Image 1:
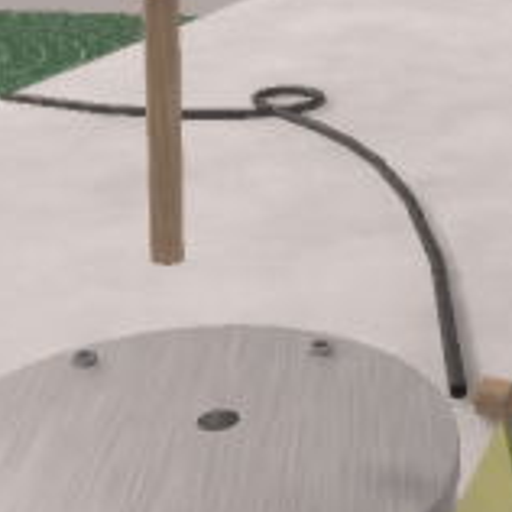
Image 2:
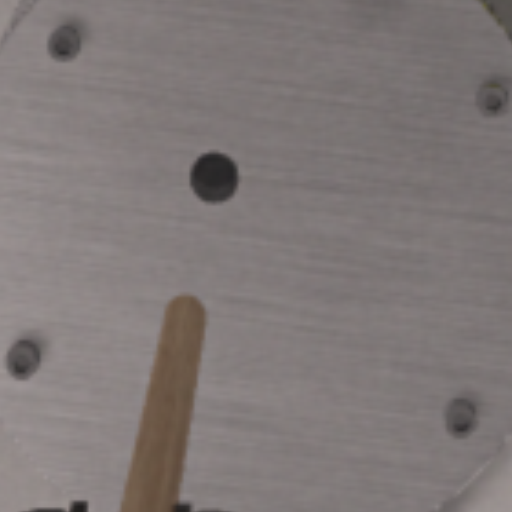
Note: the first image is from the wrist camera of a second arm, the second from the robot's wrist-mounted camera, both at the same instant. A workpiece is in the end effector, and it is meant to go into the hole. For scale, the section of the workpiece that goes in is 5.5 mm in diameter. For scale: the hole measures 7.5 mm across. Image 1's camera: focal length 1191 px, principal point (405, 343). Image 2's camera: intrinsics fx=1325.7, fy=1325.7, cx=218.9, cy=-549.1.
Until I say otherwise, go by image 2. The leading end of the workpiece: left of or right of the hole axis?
Left
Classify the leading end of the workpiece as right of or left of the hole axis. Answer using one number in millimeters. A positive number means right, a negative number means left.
-3.4
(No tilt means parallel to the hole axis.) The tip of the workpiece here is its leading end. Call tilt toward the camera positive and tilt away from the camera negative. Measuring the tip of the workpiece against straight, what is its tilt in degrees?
-6°
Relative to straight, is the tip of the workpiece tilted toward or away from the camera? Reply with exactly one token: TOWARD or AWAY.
AWAY
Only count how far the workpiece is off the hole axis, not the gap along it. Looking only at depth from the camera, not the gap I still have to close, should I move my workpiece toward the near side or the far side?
Toward the near side.
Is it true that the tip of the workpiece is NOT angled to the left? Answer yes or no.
yes
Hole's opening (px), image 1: (218, 420)
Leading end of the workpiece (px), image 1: (167, 259)
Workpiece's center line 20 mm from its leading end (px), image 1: (164, 140)
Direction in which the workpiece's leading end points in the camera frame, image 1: [-0.05, 0.93, 0.38]
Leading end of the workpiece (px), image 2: (185, 318)
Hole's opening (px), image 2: (214, 177)
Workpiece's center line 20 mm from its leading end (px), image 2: (171, 392)
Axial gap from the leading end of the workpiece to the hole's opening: 29.1 mm
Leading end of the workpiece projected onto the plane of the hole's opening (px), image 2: (190, 213)
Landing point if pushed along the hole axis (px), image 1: (188, 413)
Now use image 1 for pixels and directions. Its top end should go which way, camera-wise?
Toward the camera.
